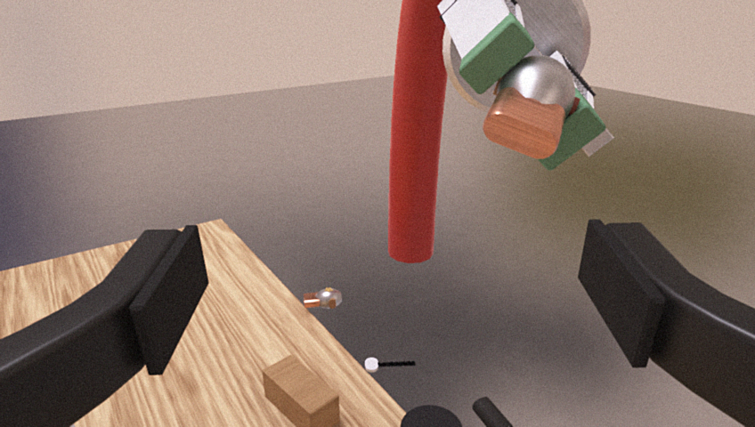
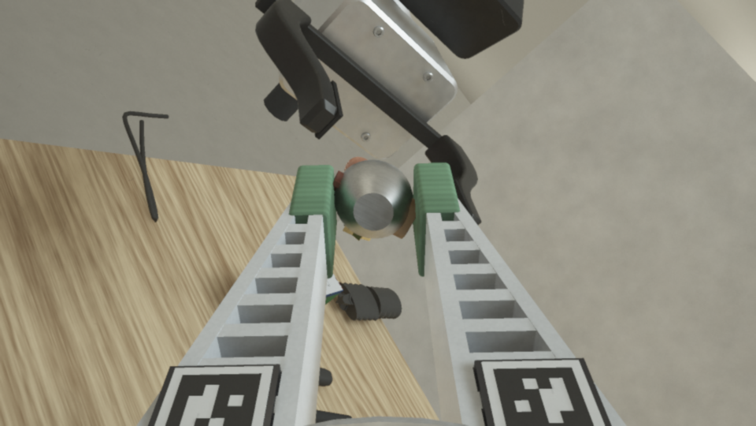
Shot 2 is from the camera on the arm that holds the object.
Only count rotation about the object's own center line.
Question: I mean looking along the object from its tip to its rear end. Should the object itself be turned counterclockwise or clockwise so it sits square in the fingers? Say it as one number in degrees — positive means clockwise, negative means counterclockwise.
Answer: 29
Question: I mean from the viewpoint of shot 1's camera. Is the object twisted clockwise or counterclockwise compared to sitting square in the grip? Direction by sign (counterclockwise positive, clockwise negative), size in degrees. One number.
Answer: 29
